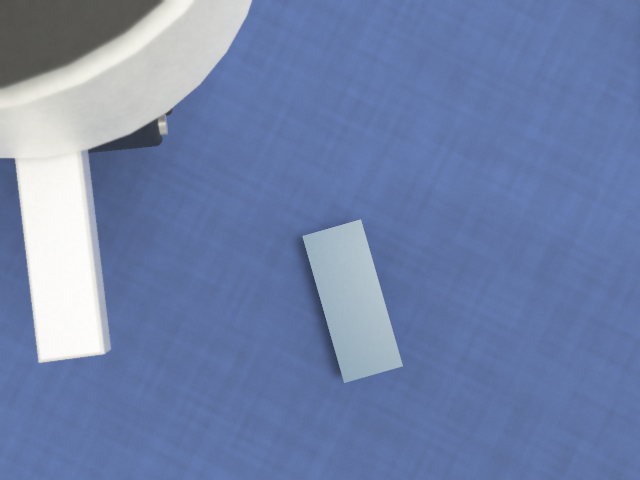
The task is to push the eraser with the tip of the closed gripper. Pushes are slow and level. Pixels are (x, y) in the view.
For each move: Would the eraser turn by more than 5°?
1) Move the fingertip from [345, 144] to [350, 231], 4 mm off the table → No
